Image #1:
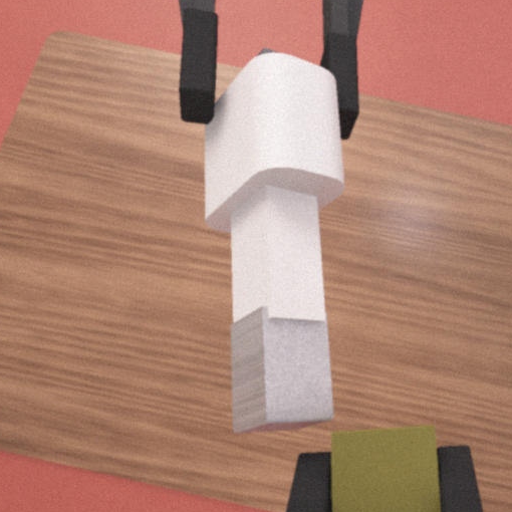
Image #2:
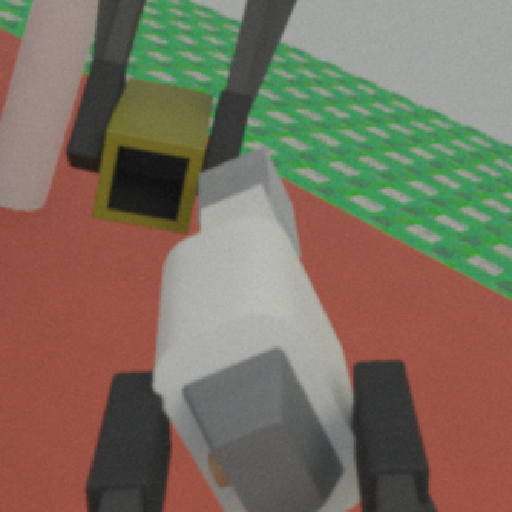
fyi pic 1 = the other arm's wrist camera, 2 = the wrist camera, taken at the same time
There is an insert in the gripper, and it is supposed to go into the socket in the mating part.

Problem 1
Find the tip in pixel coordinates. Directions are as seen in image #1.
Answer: (283, 426)

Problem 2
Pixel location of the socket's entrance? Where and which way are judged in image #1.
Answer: (382, 432)

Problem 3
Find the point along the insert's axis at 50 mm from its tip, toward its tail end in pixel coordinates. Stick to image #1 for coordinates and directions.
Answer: (274, 234)

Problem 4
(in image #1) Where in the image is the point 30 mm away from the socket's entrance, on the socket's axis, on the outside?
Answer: (378, 316)

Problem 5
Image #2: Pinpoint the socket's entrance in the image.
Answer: (148, 183)

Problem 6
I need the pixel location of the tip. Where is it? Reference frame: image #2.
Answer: (246, 187)

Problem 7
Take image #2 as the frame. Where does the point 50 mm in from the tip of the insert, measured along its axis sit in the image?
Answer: (254, 295)

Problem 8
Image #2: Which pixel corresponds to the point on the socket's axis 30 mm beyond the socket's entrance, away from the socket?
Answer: (132, 240)

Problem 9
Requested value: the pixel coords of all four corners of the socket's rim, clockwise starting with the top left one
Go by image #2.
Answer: (118, 144), (190, 158), (176, 221), (106, 209)

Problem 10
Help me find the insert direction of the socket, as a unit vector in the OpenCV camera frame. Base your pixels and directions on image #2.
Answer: [-0.09, -0.33, 0.94]

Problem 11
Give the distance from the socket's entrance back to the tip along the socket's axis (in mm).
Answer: 2.5 mm

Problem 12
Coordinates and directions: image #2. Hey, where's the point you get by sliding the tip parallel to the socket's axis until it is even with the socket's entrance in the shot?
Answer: (246, 183)

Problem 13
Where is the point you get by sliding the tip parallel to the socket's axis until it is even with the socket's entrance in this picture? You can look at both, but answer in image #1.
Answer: (283, 437)

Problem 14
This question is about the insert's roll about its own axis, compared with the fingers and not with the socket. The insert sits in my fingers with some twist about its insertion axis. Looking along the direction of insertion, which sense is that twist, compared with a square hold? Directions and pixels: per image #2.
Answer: Counterclockwise

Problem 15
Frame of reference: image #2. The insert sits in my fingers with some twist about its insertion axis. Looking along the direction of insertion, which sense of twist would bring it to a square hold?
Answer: Clockwise

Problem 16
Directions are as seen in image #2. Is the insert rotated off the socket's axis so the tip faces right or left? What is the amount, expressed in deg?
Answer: Left, 3 deg

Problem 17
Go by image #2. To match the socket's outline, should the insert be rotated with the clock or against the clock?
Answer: with

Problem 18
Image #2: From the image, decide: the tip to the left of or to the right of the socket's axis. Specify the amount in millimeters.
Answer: Right, 24.0 mm
